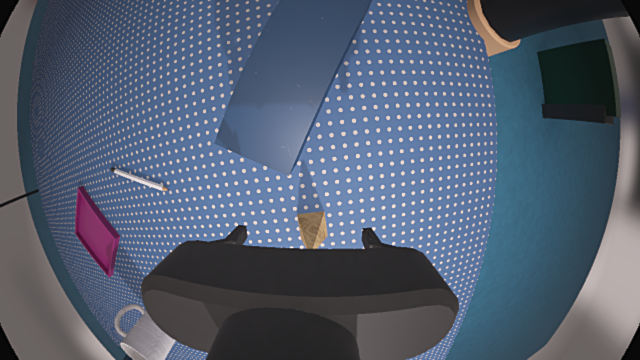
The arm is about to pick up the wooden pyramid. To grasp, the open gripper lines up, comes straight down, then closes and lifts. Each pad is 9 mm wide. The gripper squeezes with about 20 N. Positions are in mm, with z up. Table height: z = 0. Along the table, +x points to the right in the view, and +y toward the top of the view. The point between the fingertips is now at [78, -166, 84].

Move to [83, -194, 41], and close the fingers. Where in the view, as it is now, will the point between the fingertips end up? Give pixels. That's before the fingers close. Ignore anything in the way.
[313, 239]

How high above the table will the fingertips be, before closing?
41 mm

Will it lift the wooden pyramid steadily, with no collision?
Yes.
